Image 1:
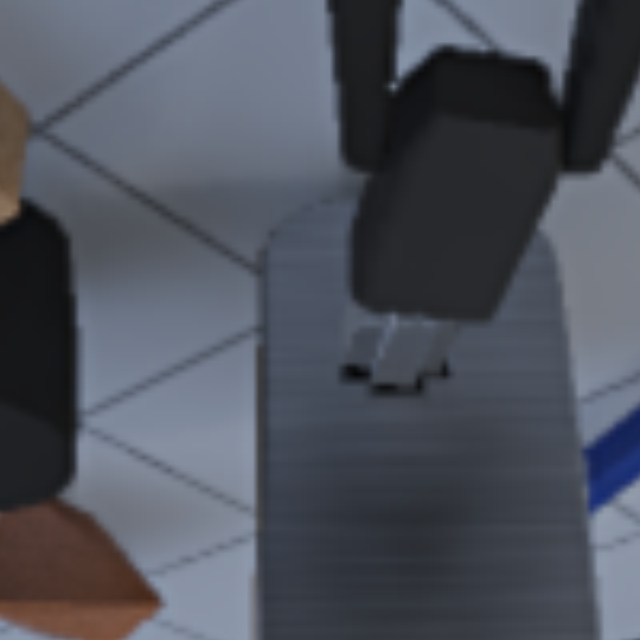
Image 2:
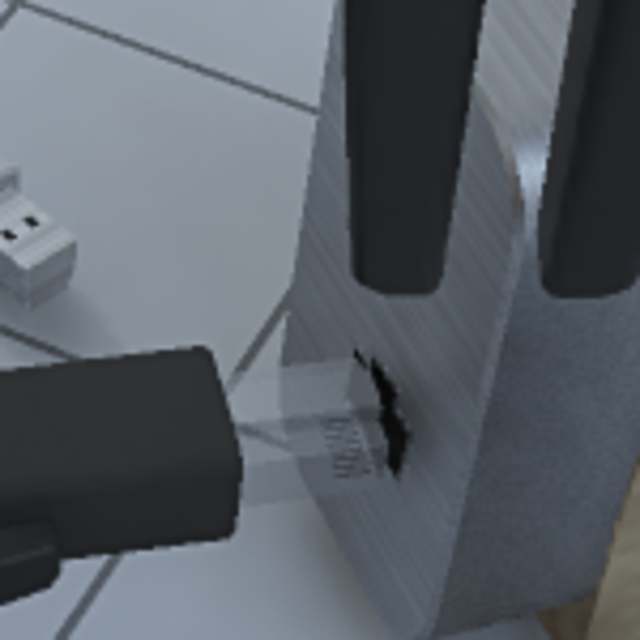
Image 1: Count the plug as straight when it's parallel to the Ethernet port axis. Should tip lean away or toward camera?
away
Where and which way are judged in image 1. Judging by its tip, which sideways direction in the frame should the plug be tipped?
Right
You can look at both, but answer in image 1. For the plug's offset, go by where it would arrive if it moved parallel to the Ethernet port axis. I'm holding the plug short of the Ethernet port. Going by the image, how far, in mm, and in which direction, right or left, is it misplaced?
1.0 mm, left
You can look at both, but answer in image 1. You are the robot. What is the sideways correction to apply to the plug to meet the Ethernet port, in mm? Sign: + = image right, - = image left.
+1.0 mm
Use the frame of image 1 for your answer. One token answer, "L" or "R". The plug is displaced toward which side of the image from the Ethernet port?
L
